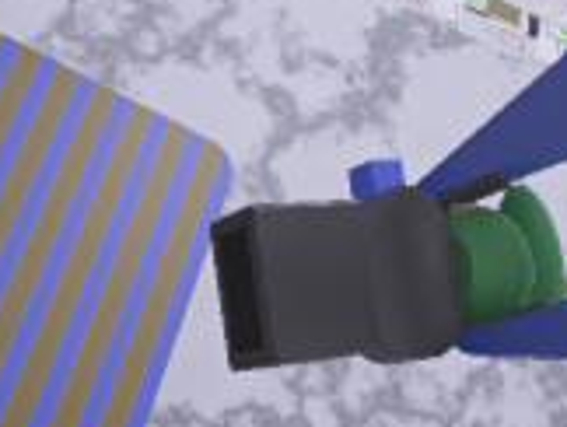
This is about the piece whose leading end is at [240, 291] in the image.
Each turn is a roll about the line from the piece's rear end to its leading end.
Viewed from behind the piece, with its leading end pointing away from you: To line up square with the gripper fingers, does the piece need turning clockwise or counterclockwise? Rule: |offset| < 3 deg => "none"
Clockwise
